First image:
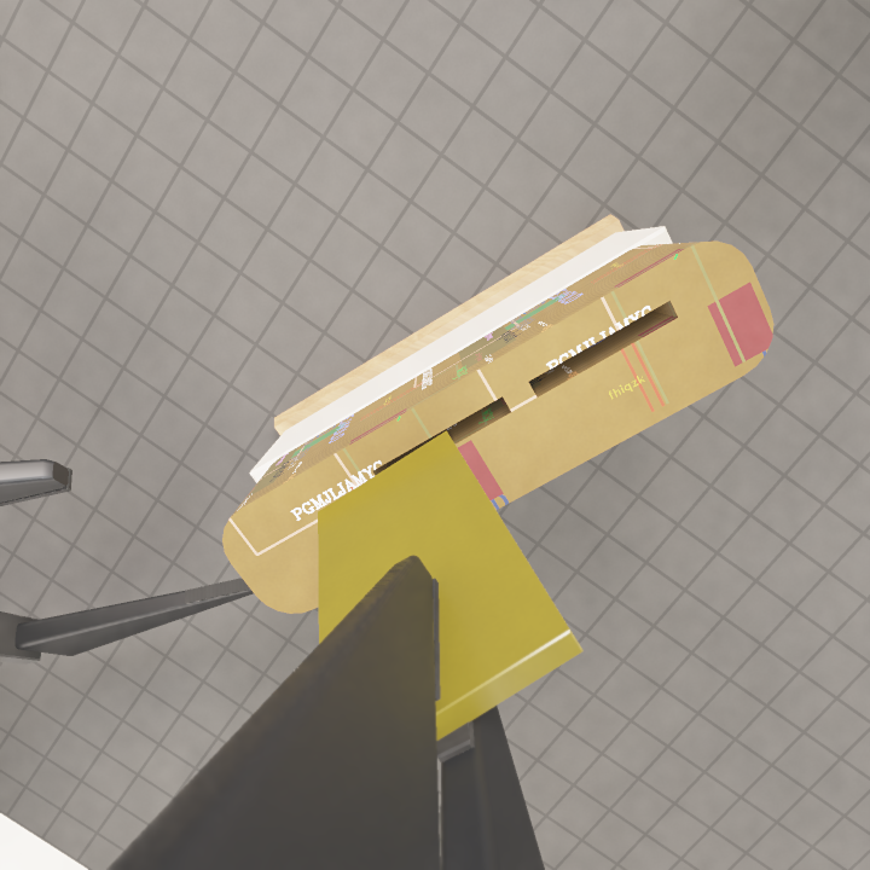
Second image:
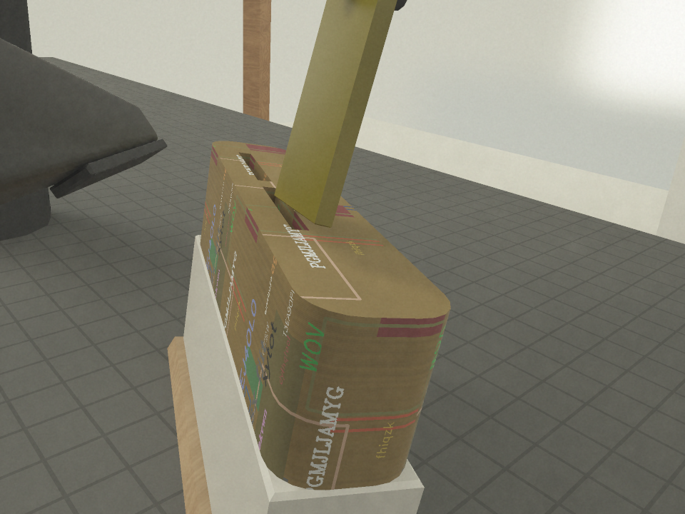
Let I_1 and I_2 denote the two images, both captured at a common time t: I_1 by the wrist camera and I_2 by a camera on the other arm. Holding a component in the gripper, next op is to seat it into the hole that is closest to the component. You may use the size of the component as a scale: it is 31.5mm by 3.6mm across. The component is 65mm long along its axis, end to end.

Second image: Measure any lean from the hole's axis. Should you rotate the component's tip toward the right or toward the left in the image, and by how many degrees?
Toward the right, 5°
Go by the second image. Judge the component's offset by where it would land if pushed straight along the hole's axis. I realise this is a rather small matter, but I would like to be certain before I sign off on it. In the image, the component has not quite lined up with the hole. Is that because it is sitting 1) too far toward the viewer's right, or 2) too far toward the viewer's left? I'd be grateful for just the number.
1
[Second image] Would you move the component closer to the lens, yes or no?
No
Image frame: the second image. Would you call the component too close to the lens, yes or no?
Yes
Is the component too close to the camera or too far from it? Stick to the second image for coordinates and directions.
Too close
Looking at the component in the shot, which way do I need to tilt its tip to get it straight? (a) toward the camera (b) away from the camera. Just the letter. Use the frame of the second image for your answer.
b
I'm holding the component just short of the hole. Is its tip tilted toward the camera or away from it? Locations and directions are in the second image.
Toward the camera.
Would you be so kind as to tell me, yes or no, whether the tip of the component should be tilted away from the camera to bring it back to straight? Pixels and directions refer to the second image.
Yes
